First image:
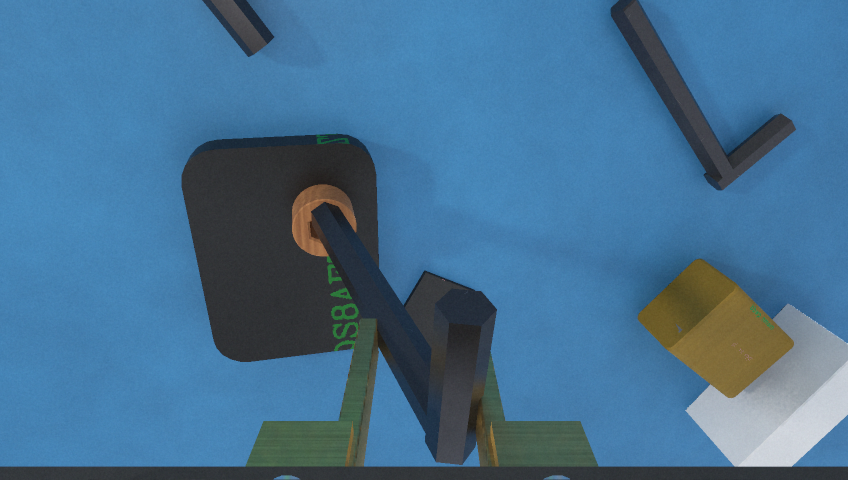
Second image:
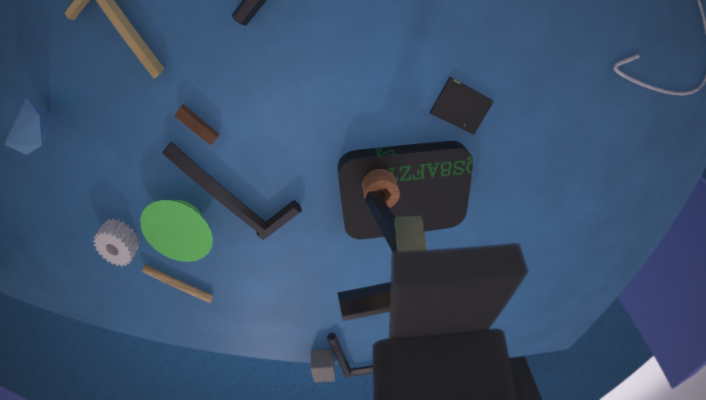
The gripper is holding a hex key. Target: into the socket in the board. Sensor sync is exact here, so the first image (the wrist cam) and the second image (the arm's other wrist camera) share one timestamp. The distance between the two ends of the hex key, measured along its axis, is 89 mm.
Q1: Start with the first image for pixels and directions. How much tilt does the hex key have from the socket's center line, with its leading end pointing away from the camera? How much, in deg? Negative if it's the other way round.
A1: -7
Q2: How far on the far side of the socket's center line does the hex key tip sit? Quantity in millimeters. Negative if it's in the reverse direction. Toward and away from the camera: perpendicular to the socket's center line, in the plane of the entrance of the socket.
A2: -5.3
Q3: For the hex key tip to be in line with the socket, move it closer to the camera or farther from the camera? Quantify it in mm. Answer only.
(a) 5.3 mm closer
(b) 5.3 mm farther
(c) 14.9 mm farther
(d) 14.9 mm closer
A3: b
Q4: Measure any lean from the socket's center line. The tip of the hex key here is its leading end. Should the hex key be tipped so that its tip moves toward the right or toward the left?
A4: Its tip should move toward the right.
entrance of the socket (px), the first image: (324, 229)
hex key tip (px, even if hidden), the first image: (324, 214)
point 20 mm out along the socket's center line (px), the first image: (328, 260)
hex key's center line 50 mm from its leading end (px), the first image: (385, 316)
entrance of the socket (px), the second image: (382, 196)
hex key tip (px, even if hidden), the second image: (373, 197)
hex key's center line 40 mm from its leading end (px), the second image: (392, 230)
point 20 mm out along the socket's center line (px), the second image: (388, 218)
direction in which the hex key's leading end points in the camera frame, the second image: [-0.17, -0.36, 0.92]
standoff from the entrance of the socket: 1.2 mm
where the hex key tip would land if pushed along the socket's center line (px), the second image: (372, 196)
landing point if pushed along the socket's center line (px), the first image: (324, 213)
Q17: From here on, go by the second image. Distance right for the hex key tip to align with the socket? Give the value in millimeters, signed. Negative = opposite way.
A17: +5.2
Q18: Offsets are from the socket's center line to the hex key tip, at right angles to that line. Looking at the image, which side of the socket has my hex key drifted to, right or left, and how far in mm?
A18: Left, 5.2 mm
